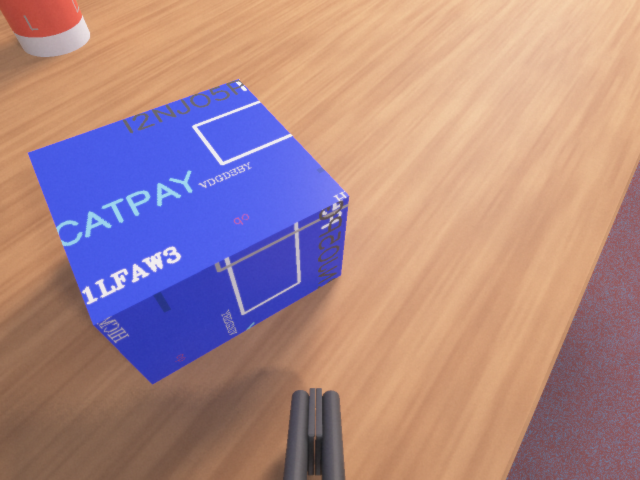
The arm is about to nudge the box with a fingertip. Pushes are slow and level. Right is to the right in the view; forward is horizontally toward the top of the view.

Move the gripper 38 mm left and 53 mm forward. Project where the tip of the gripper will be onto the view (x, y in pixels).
[232, 284]

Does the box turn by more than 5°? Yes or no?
No

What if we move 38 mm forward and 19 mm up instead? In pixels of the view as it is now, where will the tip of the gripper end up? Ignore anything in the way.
[316, 292]
